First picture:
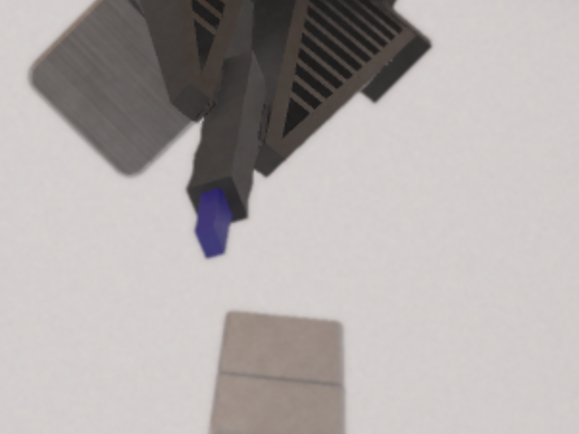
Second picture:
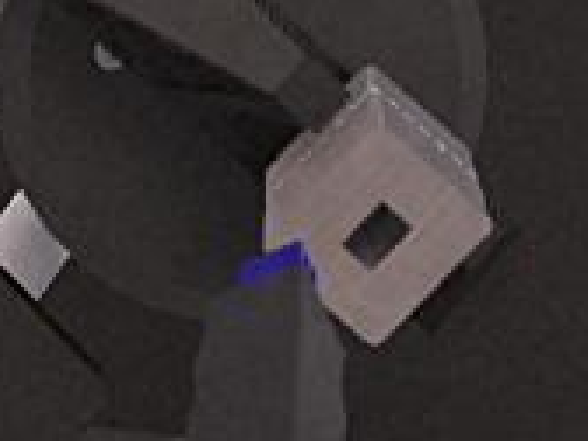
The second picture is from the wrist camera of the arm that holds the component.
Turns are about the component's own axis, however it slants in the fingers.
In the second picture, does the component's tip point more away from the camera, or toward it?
away
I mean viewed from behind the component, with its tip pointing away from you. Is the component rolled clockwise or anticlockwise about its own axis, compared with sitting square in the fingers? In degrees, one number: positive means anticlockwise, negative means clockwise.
30
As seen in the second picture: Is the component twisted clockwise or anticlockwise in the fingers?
anticlockwise
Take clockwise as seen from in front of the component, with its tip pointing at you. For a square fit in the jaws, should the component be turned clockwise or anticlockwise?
anticlockwise
